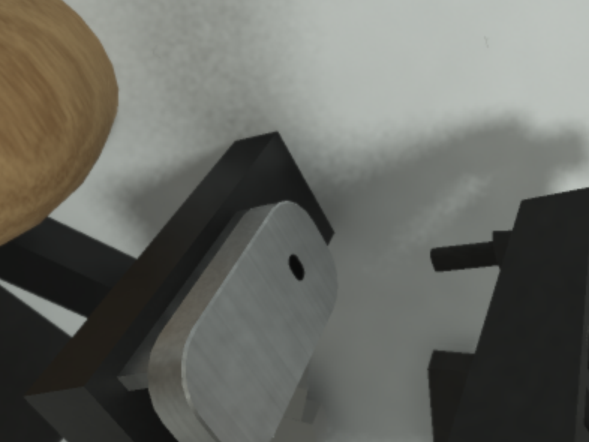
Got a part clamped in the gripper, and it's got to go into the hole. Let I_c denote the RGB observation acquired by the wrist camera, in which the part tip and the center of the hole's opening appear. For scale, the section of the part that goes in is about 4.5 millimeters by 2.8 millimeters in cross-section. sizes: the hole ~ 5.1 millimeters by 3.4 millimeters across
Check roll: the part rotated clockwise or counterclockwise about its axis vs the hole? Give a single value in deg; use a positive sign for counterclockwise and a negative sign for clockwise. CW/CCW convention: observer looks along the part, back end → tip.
-1
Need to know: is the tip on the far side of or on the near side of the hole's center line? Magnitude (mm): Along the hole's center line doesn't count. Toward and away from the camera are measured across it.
Near side, 4 mm
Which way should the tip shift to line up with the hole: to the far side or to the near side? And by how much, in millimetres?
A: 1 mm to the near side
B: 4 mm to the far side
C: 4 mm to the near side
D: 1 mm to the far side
B
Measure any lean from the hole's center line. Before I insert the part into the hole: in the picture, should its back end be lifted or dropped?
Lifted
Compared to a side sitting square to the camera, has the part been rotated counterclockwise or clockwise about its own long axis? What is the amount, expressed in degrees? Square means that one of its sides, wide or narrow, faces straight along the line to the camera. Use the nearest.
Counterclockwise, 35°
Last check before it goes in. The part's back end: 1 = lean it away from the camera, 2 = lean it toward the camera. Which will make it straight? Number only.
2
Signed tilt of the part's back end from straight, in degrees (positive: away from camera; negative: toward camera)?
+4°
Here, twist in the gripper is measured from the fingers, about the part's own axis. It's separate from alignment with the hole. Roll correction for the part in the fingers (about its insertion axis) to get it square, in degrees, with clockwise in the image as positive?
-17°
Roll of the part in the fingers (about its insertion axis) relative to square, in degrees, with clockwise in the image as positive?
17°
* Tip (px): [434, 260]
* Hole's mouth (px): [296, 267]
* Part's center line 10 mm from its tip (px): [490, 254]
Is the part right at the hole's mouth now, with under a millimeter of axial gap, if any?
No
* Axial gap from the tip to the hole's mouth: 29 mm
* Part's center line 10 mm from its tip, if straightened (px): [488, 250]
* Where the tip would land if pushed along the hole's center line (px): [287, 287]
